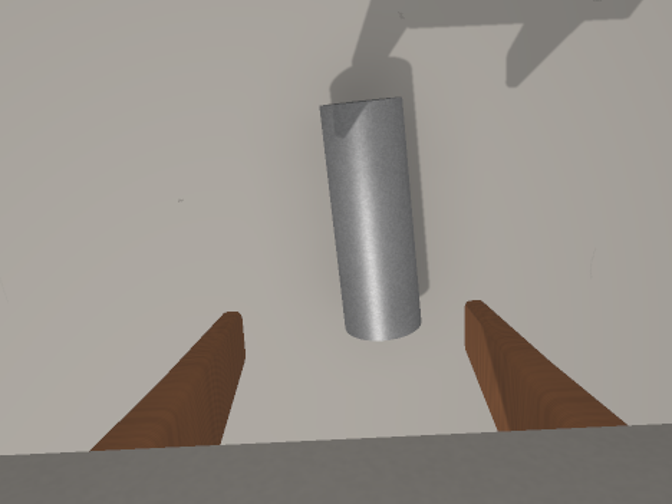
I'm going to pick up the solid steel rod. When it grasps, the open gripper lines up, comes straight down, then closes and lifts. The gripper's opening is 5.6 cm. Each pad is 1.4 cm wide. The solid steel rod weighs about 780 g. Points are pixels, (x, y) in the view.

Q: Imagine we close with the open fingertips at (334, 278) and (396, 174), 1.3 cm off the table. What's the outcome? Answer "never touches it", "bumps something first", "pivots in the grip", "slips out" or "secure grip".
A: bumps something first
